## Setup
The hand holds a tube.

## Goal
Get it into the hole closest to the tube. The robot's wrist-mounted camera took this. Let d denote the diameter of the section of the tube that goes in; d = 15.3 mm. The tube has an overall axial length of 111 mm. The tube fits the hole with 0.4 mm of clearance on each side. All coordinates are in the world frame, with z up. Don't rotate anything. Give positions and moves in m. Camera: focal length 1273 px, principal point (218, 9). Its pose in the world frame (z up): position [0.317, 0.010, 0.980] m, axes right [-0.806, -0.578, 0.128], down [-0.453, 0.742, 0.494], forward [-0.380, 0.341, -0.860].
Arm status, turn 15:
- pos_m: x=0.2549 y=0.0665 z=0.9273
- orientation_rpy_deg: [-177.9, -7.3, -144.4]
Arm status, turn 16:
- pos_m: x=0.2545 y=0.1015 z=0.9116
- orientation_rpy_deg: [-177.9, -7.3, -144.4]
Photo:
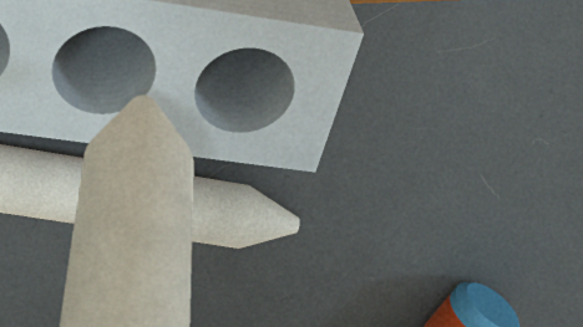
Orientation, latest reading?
[-177.9, -7.3, -144.4]
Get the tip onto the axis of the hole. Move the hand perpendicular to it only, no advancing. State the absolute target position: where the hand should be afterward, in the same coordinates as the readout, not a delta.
x=0.2590 y=0.1043 z=0.9116
